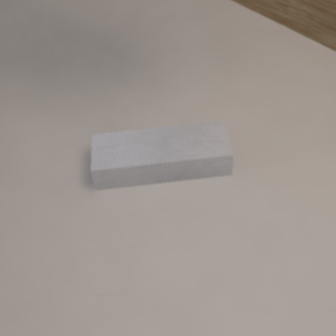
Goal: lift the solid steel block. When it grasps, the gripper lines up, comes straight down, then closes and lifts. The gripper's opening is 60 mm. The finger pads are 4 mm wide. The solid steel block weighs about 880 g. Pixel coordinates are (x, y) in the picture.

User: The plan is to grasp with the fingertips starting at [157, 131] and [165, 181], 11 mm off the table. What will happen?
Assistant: It's held firmly, and lifts cleanly.
